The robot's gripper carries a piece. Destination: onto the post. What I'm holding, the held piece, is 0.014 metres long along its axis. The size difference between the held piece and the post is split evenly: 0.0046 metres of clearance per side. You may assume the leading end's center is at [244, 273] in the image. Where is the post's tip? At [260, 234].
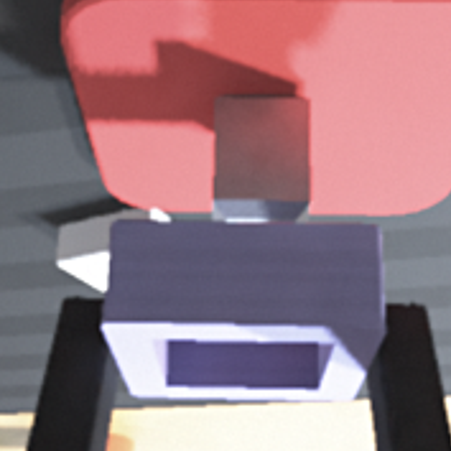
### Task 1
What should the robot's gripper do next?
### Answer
It's lined up and straight, so push it straight on.
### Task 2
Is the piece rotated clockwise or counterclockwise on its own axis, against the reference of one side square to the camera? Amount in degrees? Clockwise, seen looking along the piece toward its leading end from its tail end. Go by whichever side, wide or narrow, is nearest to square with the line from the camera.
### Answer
0 deg
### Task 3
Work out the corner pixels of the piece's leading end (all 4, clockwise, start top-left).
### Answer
[108, 217], [383, 222], [349, 317], [138, 312]
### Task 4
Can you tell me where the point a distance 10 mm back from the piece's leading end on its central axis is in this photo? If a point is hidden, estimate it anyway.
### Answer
[243, 339]
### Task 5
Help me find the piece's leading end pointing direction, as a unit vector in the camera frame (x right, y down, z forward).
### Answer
[0.02, -0.94, 0.35]
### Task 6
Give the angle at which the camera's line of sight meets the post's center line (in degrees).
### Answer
64
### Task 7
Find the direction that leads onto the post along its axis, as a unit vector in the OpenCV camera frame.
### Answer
[0.02, -0.94, 0.35]
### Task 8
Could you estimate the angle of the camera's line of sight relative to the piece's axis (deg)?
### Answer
67
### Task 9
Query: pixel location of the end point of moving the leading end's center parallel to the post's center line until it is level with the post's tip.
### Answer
[245, 235]
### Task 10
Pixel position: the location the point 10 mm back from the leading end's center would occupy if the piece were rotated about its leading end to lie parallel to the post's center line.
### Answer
[243, 339]
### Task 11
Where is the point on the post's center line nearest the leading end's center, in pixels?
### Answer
[259, 273]
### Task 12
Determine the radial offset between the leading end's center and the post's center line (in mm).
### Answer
2.2
